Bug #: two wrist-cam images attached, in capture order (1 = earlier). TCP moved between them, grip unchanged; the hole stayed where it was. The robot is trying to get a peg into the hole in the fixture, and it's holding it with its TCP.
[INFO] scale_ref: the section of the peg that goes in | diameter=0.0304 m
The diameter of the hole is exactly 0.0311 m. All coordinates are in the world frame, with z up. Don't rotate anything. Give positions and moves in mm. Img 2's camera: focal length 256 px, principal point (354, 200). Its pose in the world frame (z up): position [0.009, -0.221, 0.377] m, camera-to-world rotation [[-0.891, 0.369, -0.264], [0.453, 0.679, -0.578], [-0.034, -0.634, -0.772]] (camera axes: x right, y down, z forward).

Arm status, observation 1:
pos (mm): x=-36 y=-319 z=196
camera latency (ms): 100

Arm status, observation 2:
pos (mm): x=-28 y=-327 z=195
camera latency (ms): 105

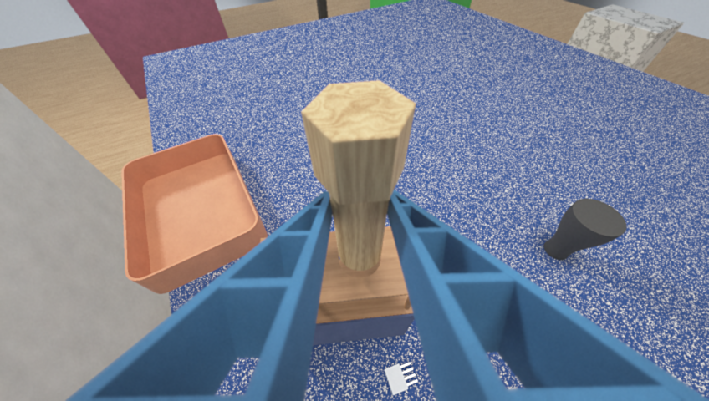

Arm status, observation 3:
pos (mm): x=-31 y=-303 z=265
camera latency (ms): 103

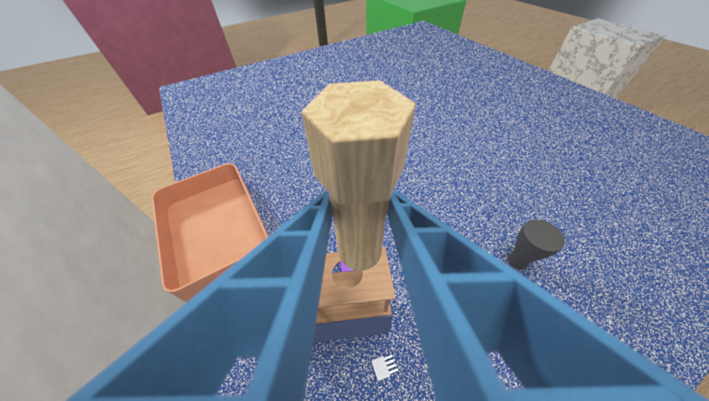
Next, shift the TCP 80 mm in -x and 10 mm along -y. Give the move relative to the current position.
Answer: x=-80 y=-10 z=0

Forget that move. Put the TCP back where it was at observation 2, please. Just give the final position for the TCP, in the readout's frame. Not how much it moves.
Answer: x=-28 y=-327 z=195
